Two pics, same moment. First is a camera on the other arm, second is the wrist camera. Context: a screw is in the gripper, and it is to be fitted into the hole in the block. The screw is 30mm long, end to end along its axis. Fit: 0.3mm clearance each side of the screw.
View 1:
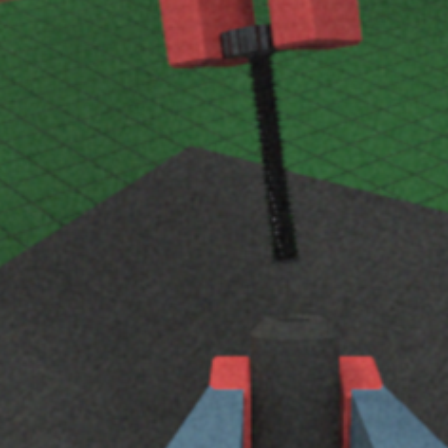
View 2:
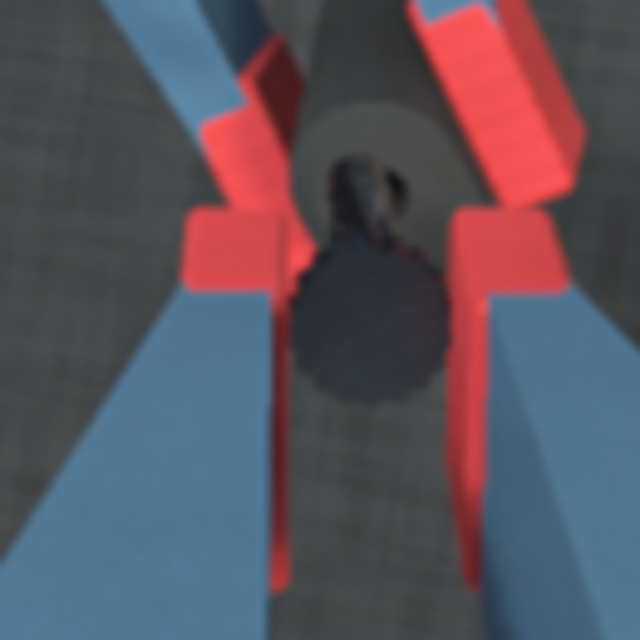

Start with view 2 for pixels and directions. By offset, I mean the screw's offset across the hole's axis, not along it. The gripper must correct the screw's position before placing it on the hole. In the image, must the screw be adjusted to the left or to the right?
To the right

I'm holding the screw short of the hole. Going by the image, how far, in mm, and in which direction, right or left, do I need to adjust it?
1.5 mm, right

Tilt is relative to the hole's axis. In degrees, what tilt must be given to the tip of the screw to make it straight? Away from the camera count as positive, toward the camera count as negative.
-7°

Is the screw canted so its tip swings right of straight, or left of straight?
Left

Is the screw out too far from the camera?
No

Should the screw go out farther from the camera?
Yes
